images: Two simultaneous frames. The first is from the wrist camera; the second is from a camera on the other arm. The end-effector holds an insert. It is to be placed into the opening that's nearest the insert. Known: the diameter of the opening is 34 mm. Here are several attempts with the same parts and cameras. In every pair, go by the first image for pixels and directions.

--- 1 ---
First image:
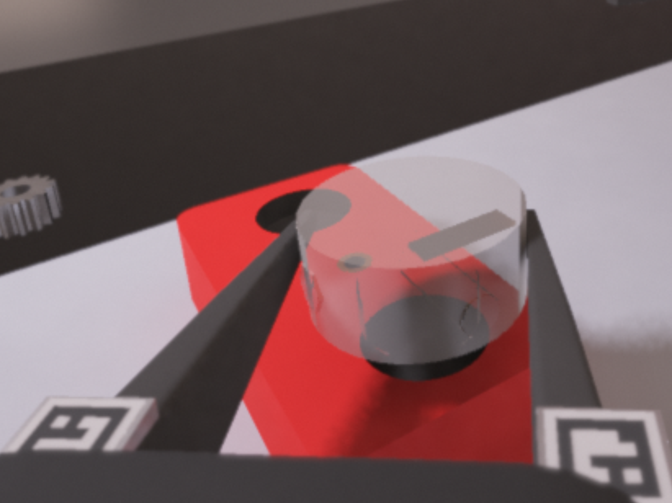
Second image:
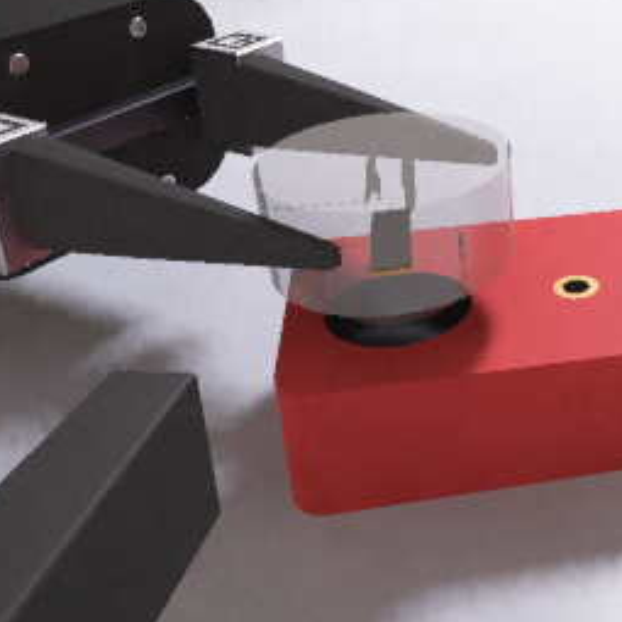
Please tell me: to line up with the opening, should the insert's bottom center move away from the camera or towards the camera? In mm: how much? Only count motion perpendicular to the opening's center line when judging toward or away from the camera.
Towards, 0.1 mm
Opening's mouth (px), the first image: (424, 334)

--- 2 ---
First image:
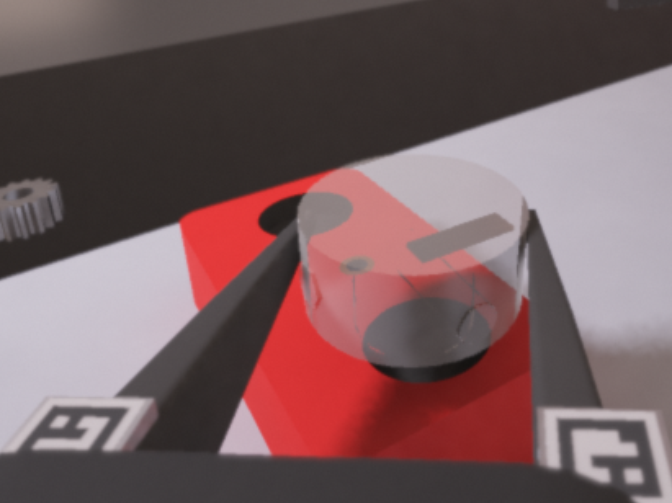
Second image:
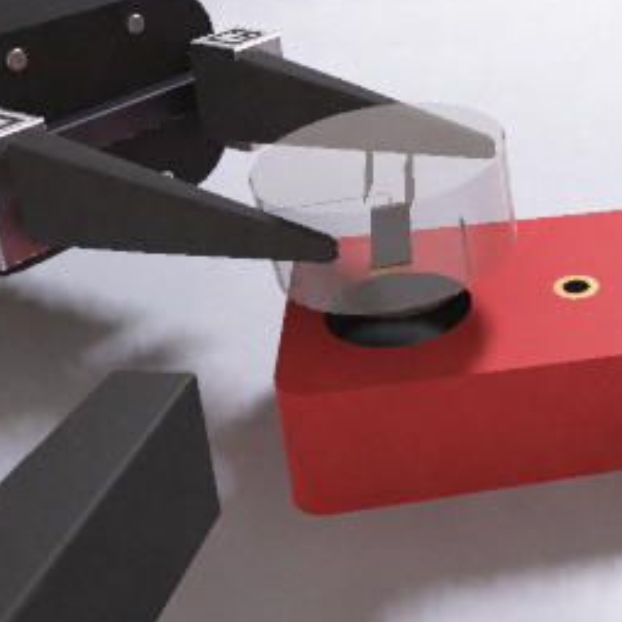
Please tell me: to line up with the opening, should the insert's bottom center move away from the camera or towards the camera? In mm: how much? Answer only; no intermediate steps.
Towards, 0.7 mm
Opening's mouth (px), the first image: (427, 336)
